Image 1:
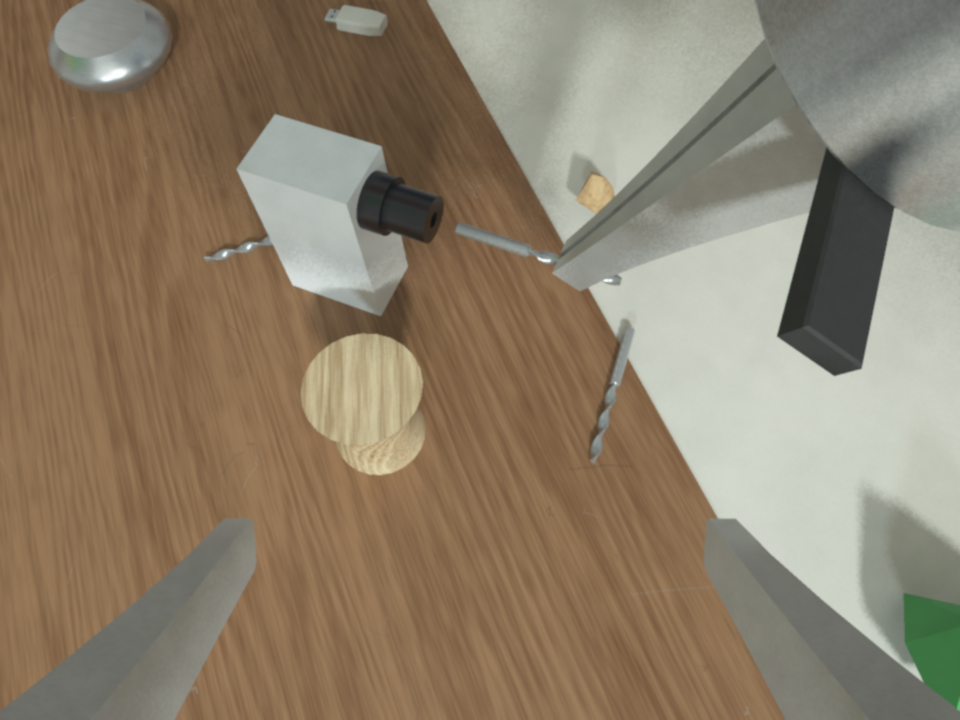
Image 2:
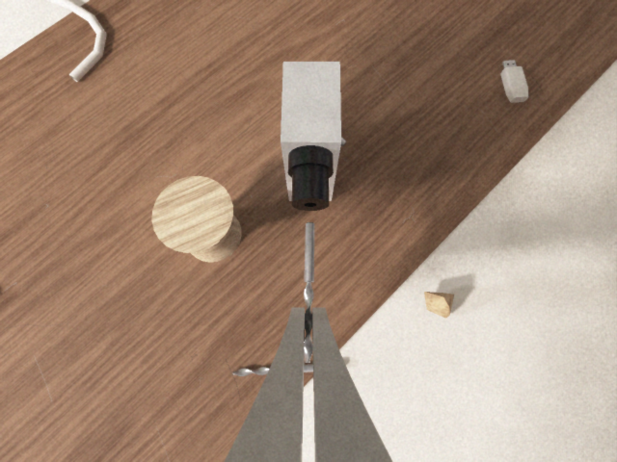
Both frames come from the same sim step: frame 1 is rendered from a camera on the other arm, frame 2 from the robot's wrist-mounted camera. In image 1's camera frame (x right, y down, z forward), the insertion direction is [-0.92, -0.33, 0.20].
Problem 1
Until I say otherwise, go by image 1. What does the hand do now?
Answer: It's lined up and straight, so push it straight in.
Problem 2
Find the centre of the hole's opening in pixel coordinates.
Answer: [433, 220]
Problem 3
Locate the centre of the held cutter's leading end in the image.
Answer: [456, 227]
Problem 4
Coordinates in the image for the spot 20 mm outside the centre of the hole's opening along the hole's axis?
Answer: [489, 237]
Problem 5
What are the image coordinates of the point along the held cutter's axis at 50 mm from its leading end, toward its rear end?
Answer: [600, 275]
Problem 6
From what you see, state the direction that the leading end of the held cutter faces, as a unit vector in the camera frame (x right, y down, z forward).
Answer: [-0.92, -0.34, 0.21]
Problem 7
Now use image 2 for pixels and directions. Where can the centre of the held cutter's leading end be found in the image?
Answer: [310, 223]
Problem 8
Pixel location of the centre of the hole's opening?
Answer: [310, 204]
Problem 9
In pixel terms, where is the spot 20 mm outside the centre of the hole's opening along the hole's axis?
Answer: [310, 249]
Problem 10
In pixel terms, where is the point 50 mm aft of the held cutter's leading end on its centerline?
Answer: [307, 344]
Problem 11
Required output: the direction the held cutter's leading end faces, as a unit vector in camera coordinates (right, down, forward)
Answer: [0.02, -0.96, 0.27]
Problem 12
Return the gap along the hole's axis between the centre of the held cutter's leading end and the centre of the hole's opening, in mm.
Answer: 8.4 mm
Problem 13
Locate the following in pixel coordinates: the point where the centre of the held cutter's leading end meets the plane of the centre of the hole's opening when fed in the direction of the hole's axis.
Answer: [310, 205]
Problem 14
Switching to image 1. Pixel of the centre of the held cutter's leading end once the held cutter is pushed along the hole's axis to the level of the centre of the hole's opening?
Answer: [433, 220]
